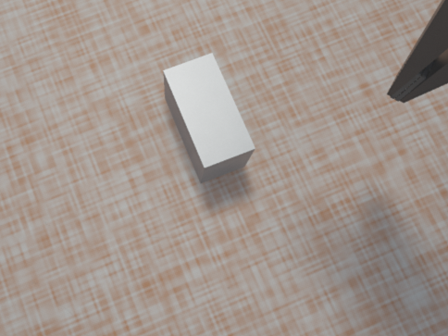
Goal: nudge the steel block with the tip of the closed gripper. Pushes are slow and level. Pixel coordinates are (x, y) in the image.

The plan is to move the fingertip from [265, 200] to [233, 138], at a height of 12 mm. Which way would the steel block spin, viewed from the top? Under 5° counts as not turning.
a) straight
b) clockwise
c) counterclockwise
c

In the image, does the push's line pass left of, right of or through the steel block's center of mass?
Right of it

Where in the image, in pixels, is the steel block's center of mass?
[206, 121]
